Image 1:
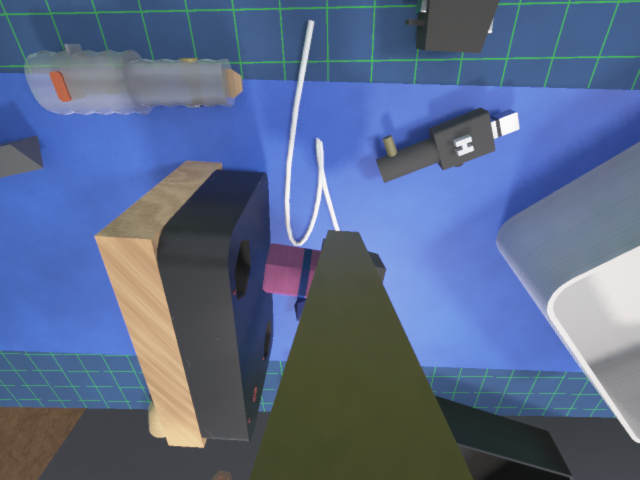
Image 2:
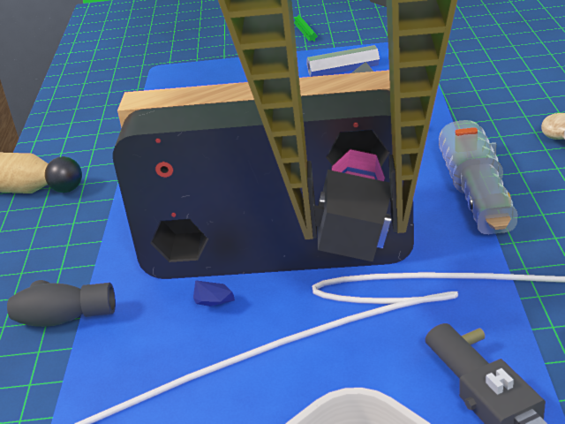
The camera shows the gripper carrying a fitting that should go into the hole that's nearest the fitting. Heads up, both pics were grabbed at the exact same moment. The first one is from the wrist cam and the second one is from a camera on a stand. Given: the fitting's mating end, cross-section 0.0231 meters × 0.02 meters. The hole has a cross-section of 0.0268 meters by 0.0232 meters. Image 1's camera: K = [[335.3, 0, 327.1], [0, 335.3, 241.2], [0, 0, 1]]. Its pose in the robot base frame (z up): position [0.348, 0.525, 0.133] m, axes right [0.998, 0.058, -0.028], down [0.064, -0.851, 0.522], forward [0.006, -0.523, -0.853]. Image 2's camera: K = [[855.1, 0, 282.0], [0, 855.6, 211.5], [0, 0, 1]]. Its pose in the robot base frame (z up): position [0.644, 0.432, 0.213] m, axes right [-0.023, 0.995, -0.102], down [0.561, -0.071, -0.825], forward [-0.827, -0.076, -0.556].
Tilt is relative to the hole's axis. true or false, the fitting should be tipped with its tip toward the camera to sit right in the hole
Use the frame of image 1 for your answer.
false
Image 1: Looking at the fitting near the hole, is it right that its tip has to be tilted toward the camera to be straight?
No
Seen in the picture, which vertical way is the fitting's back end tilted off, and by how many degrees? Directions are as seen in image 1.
Down, 5°
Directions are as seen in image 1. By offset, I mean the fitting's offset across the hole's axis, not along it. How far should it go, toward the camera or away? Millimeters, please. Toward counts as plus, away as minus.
+1.8 mm
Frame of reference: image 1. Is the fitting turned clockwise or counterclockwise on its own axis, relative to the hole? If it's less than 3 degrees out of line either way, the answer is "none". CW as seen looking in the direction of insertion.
Clockwise
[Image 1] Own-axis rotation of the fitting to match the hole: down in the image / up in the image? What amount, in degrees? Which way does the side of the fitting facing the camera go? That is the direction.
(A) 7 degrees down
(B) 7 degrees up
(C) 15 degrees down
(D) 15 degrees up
C
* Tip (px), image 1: (267,267)
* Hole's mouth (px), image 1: (243,268)
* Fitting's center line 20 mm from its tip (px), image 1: (313,274)
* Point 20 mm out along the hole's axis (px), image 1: (290,271)
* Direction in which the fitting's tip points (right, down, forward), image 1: [-0.98, -0.16, -0.08]
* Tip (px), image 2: (358,170)
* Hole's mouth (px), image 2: (357,154)
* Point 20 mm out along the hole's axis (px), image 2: (360,178)
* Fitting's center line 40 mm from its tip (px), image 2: (351,224)
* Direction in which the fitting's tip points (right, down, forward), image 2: [0.14, -0.58, 0.80]
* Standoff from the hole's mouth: 0.0098 m
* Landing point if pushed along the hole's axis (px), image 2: (357,158)
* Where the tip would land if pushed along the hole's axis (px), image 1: (244,266)
